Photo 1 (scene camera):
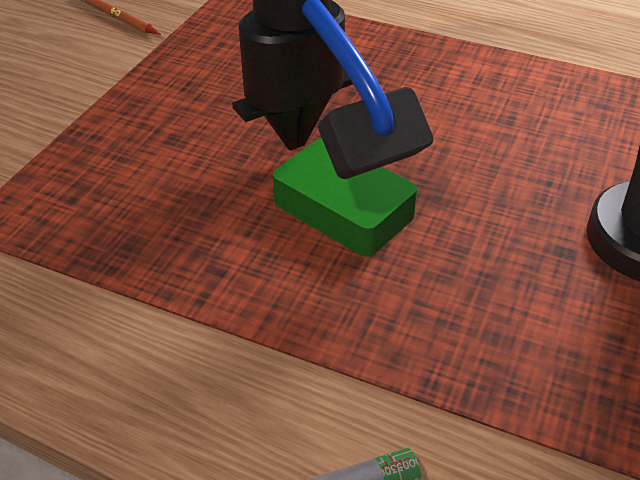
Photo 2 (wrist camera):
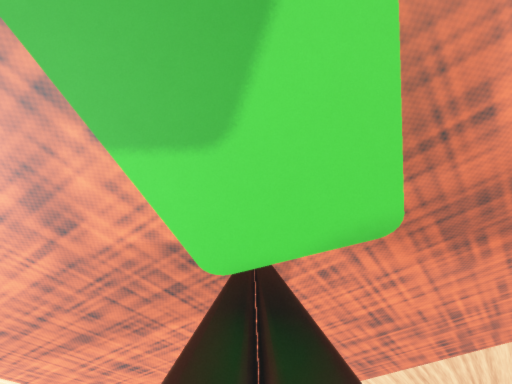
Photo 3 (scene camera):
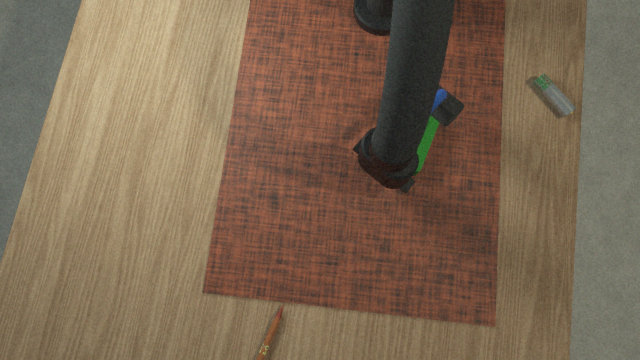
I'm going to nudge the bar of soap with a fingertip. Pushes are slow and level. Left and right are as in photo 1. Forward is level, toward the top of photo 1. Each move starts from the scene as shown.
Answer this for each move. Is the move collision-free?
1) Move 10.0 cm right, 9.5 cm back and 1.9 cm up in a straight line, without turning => No.
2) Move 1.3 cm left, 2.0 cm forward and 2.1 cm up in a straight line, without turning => Yes.
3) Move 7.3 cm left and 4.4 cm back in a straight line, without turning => Yes.
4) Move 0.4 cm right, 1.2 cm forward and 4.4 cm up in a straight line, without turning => Yes.
